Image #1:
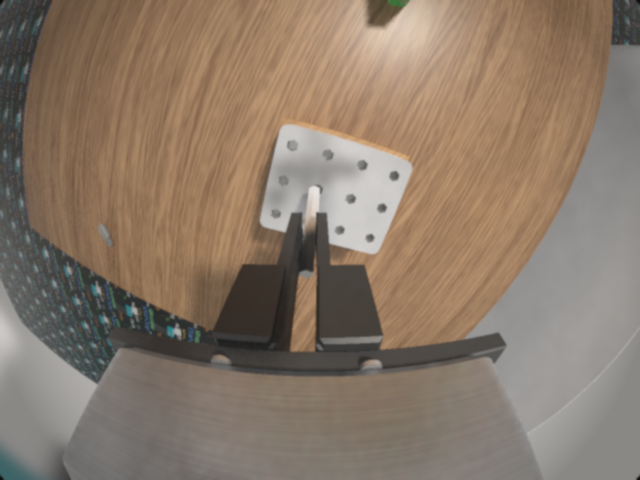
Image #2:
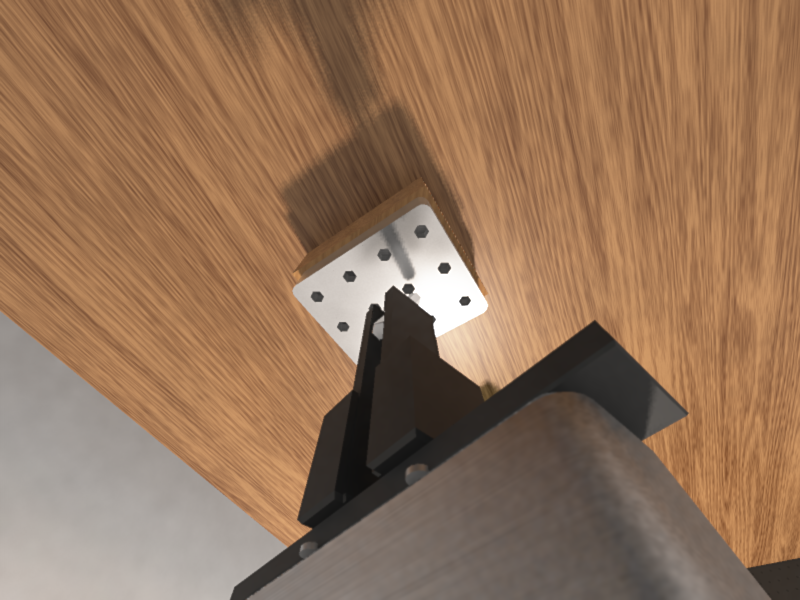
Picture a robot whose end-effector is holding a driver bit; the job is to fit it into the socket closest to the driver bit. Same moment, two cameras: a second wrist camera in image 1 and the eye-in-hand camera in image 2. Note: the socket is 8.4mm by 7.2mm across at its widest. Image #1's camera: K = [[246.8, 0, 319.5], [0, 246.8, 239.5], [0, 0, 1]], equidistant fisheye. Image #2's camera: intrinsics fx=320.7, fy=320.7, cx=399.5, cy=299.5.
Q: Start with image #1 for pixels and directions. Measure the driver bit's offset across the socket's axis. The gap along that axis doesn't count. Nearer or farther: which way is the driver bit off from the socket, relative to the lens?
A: Nearer

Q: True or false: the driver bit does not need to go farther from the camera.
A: False

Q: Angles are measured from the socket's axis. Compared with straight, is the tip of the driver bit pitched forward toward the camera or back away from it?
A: The tip is pitched forward toward the camera.

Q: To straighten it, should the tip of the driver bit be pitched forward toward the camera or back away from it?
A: The tip should be pitched back away from the camera.

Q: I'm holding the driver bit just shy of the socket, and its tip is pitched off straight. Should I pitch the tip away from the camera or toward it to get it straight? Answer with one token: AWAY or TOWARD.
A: AWAY

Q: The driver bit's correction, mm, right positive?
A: 2 mm

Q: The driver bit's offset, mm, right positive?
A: -2 mm

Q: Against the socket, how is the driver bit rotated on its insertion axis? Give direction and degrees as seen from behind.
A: Anticlockwise 16°

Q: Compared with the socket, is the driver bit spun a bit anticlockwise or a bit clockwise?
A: anticlockwise
